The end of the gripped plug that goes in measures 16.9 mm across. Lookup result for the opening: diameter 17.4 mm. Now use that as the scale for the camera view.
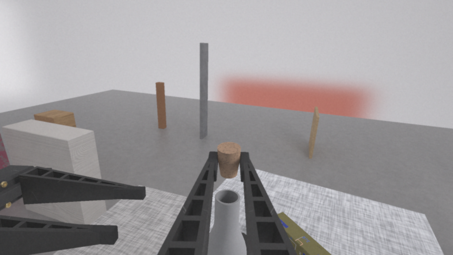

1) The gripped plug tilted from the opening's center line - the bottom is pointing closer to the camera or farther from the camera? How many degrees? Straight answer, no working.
5 deg farther

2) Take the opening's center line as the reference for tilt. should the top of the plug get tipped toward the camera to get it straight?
no

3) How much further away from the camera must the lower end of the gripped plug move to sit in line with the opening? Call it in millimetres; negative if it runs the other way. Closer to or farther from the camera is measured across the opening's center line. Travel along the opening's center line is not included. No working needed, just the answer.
-2.1

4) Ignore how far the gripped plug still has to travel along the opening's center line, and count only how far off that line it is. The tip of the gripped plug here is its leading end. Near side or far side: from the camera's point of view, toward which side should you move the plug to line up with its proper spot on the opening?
Near side

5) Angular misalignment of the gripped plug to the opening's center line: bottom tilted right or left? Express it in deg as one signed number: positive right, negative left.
+2

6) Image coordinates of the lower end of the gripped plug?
(228, 173)

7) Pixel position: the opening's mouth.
(227, 196)

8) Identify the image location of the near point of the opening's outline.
(227, 203)

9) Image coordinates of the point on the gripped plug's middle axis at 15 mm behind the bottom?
(228, 157)

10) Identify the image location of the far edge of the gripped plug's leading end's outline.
(228, 168)

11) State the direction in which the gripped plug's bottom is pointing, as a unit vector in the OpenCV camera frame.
[-0.01, 0.91, 0.42]

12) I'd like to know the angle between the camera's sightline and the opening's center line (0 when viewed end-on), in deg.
54

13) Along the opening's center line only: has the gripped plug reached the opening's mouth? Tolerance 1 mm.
No

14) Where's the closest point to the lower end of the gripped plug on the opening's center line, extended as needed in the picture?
(228, 174)
